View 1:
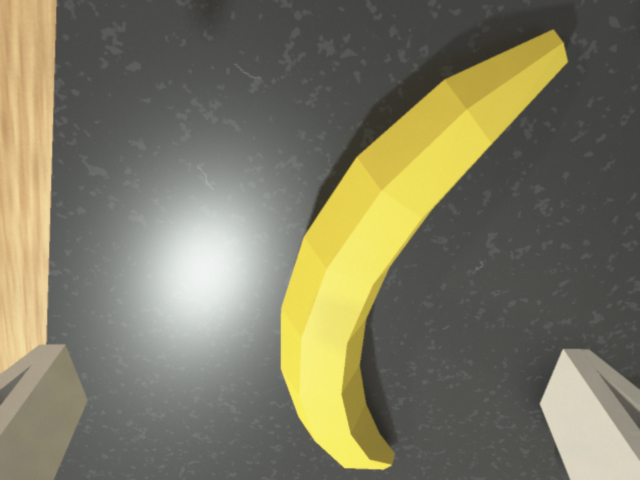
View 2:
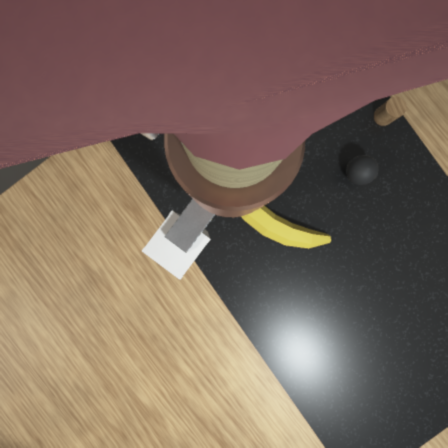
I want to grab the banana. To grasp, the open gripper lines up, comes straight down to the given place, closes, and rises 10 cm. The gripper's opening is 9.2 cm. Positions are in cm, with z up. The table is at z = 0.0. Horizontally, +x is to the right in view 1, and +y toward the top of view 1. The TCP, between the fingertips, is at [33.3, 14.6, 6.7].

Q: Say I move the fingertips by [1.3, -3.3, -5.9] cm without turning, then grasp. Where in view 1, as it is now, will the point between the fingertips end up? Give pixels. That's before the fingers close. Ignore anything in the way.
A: [354, 304]

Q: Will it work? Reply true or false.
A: true

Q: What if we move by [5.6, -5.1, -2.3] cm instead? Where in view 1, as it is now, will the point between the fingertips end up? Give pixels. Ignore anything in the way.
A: [505, 431]

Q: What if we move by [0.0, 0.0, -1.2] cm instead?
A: [315, 330]
